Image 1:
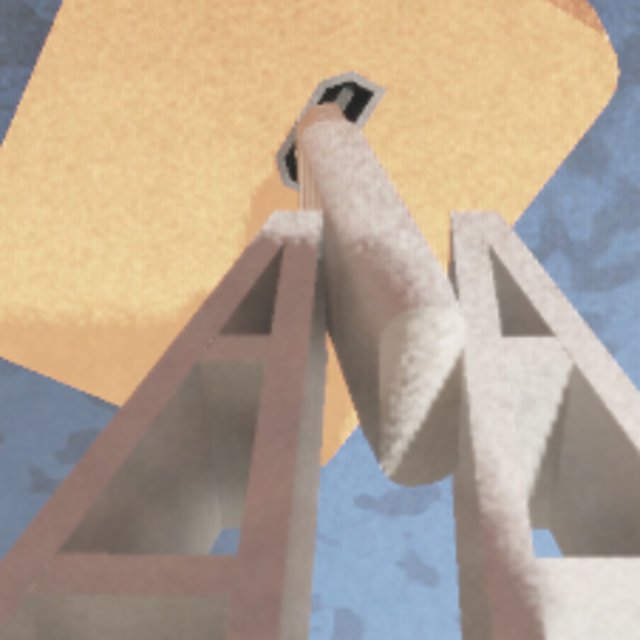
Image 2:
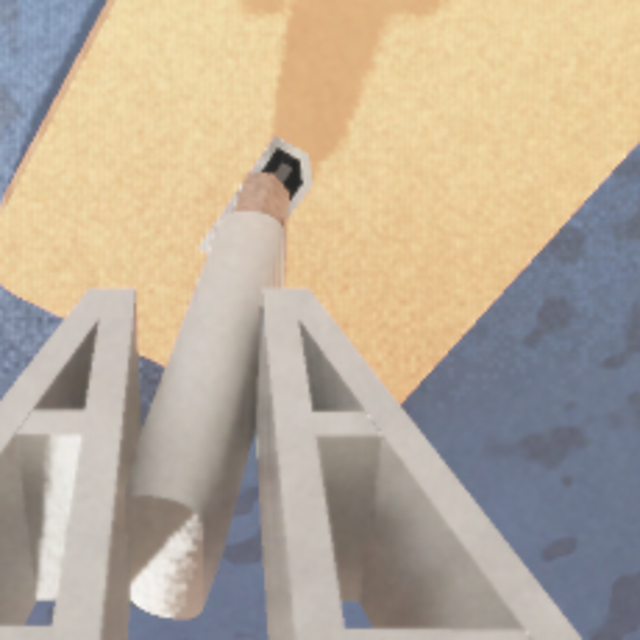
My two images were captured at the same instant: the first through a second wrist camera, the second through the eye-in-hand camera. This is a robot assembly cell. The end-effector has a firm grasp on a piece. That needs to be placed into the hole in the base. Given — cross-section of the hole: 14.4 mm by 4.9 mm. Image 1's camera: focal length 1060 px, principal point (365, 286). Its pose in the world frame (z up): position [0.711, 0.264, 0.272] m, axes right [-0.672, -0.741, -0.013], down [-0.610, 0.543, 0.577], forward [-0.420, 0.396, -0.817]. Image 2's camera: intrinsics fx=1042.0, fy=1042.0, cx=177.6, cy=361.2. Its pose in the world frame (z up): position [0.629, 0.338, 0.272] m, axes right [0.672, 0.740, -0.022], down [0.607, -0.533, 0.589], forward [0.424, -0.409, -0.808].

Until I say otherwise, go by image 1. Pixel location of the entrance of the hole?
(323, 133)

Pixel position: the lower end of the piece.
(318, 166)

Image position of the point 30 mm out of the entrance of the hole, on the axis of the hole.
(308, 288)

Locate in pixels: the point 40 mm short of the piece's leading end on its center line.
(405, 361)

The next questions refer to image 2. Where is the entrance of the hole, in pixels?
(260, 207)

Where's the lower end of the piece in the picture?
(267, 227)

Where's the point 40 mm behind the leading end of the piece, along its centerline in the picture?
(179, 508)

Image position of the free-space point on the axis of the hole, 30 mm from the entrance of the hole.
(274, 363)

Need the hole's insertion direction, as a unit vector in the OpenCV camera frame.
[0.02, -0.59, 0.81]

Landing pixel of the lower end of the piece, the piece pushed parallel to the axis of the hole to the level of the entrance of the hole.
(264, 201)

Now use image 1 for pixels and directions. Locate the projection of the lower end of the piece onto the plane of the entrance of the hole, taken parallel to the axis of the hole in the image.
(320, 139)

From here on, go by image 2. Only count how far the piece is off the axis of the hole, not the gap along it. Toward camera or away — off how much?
1 mm toward the camera.

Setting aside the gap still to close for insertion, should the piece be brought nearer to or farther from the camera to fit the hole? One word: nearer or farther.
farther

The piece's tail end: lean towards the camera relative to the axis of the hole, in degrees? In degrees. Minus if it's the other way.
-5

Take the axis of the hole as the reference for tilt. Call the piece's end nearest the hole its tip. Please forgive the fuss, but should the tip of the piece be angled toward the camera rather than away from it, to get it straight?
No

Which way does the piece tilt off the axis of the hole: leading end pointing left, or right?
Right

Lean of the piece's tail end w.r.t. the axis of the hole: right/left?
Left

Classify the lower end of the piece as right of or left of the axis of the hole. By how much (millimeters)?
0 mm

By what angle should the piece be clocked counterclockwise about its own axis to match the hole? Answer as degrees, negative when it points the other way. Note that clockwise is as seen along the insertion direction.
-30

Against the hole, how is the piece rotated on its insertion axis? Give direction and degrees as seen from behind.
Anticlockwise 30°
